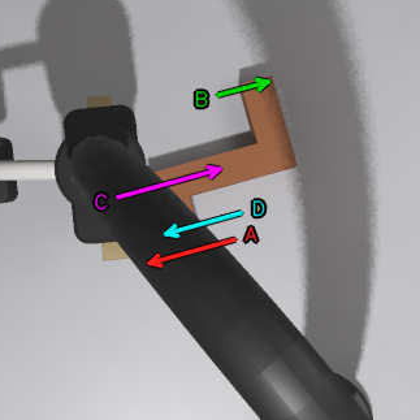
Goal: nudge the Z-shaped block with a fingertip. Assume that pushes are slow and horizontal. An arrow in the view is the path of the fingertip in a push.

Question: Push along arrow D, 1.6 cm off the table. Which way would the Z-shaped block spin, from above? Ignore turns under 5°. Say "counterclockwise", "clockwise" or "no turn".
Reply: clockwise
